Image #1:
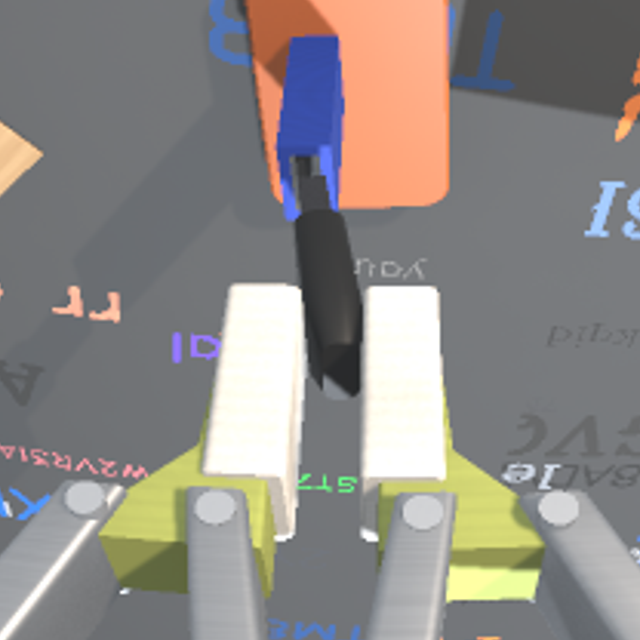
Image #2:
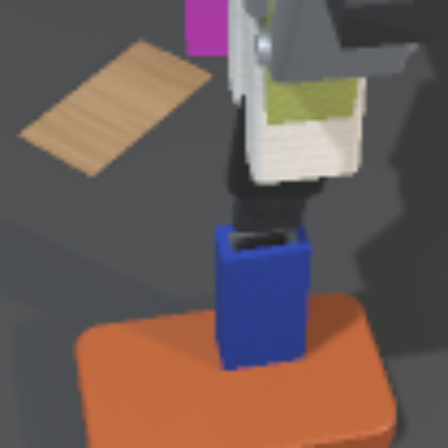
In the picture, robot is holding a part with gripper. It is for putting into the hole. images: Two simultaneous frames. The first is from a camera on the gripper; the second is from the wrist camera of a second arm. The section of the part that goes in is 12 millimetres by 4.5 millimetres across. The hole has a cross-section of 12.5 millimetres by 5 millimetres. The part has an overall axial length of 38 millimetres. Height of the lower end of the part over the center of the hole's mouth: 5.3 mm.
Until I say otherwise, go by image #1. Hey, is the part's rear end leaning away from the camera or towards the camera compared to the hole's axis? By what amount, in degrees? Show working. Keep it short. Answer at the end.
Leading end at (313, 204)
30 mm back along its center line: (334, 332)
If it were straight, that would be at (301, 347)
The difference has a component of 14.9 px towards the camera
At about 4.42 px/mm, that's 14.9 / 4.42 = 3.4 mm
Its rear end leans asin(3.4 / 30) = 7° that way, so its leading end points away from the camera
=> Towards, 7 degrees
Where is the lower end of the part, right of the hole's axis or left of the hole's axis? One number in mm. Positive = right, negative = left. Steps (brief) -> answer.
Leading end at (313, 204), hole at (307, 183)
Gap along the axis ≈ 5.3 mm
Pushed straight in, it lands at (315, 183)
Its miss has a component of 7.6 px right
Scale that way ≈ 6.0 px/mm
Offset = 7.6 / 6.0 = 1.3 mm
=> 1.3
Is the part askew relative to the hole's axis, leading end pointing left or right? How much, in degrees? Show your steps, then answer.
Leading end at (313, 204)
30 mm back along its center line: (334, 332)
If it were straight, that would be at (301, 347)
The difference has a component of 31.3 px right
At about 7.13 px/mm, that's 31.3 / 7.13 = 4.4 mm
Its rear end leans asin(4.4 / 30) = 8° that way, so its leading end points left
=> Left, 8 degrees
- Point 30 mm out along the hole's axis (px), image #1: (295, 319)
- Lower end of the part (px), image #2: (265, 222)
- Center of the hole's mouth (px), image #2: (262, 237)
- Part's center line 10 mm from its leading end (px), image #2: (273, 189)
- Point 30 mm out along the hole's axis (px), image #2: (265, 115)
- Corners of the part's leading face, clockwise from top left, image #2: (231, 213), (295, 211), (299, 231), (234, 234)
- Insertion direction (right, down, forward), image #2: [0.04, 0.75, 0.66]
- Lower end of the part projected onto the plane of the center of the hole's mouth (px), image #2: (264, 242)
